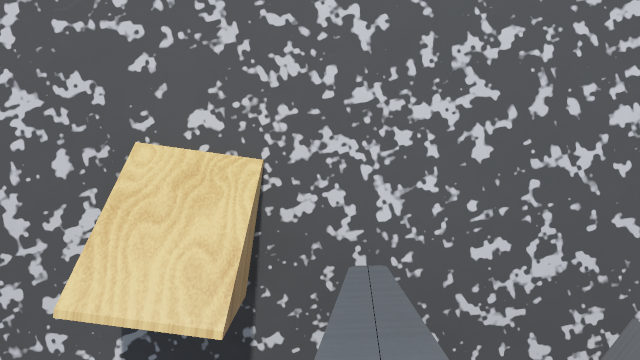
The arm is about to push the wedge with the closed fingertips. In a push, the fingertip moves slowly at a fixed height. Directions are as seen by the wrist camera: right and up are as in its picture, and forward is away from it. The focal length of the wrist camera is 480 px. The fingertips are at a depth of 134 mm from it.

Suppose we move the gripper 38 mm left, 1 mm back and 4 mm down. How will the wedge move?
It slides, and turns clockwise by about 20° (seen from above).
